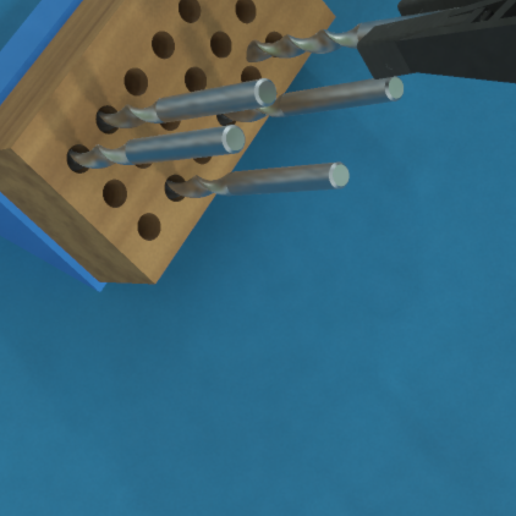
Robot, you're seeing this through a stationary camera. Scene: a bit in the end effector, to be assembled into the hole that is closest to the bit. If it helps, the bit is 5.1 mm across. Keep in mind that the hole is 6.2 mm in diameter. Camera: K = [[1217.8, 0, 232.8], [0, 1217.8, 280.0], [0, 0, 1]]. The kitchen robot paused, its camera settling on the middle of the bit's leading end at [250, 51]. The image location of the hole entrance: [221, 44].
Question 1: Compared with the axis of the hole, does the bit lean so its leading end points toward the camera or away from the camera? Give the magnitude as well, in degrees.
away, 4.3°

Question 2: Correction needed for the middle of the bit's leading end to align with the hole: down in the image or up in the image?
up

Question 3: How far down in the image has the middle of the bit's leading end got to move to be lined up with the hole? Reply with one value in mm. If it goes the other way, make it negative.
-2.9

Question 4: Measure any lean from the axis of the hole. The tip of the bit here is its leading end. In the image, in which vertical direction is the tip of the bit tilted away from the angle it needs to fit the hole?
Up

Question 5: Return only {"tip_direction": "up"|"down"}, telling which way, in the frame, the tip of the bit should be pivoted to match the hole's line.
{"tip_direction": "down"}

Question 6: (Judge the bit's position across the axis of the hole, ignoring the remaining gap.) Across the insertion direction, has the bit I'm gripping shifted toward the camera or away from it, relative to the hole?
It has shifted away from the camera.

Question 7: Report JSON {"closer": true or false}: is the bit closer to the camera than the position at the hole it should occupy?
{"closer": false}
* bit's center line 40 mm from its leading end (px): [362, 35]
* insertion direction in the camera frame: [-0.59, -0.02, 0.81]
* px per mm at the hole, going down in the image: 4.4
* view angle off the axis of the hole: 36.8°
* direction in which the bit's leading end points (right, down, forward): [-0.54, -0.08, 0.84]
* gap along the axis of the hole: 8.5 mm
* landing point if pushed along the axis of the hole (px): [228, 56]
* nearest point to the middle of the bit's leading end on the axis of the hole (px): [243, 39]
